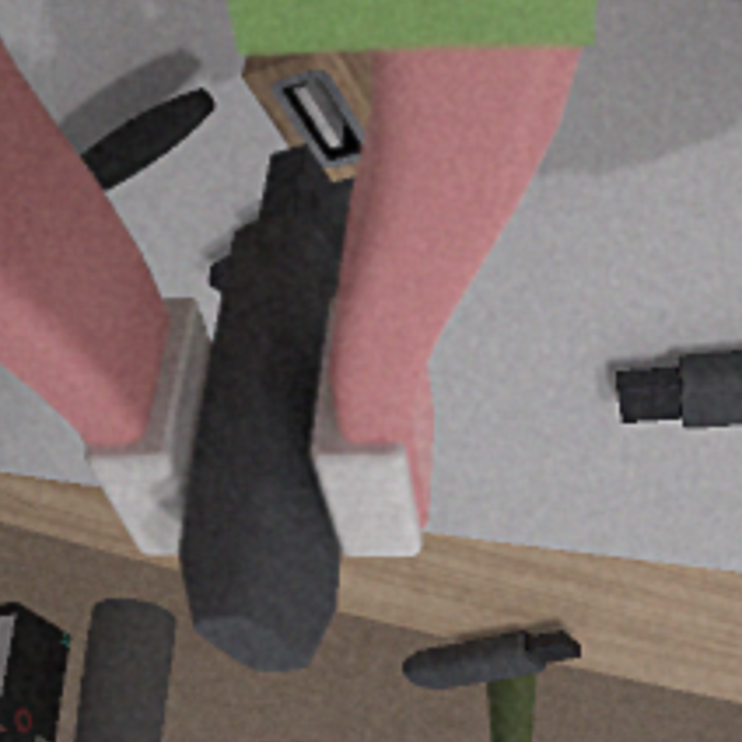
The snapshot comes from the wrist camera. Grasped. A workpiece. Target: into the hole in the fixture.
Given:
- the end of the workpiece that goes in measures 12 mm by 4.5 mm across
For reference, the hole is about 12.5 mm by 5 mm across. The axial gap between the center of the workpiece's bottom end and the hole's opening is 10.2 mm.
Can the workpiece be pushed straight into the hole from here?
Yes. It's lined up and straight, so push it straight in.
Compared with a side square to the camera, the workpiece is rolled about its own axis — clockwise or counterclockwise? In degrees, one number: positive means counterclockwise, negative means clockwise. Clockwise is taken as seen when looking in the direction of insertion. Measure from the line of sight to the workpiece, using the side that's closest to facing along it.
+33
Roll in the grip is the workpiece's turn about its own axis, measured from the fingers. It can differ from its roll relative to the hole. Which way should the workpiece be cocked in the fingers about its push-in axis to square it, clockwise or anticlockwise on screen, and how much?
clockwise, 18°
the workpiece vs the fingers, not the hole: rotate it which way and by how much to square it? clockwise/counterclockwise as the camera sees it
clockwise, 18°
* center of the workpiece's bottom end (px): [313, 183]
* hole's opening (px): [324, 120]
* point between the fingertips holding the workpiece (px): [285, 476]
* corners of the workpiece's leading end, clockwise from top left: [269, 152], [307, 141], [355, 214], [319, 223]
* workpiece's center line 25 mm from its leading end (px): [285, 372]
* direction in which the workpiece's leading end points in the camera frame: [-0.02, -0.86, 0.51]
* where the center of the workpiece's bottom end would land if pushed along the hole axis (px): [324, 120]
